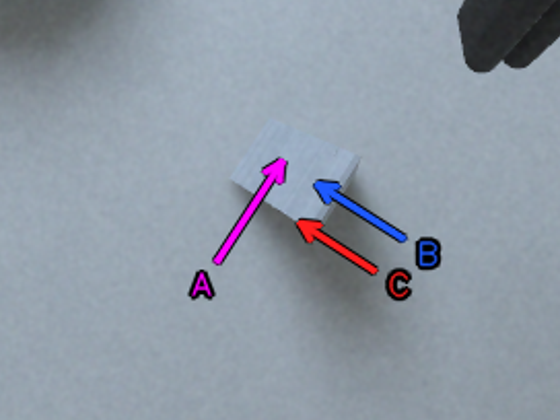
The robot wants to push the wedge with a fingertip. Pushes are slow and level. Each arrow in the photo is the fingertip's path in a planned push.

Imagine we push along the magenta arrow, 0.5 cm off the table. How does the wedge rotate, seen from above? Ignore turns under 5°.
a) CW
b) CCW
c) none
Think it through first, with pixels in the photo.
The push goes from (217, 261) to (281, 162).
In the photo, it goes mostly up.
The center of mass is at (304, 180).
The push's line passes left of the center of mass.
Pushing up, left of the center of mass, turns it clockwise.
Answer: a
